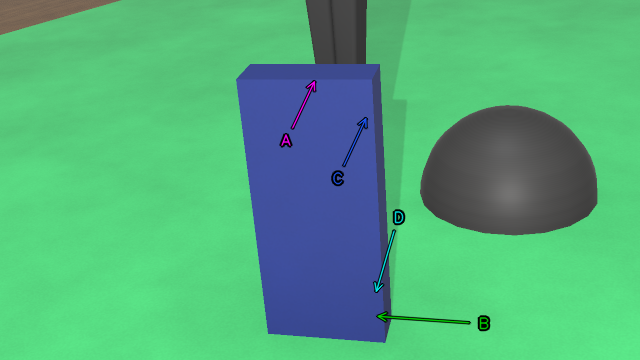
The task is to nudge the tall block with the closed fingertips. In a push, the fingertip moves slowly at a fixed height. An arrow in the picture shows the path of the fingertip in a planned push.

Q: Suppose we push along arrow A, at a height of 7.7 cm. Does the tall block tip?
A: Yes.
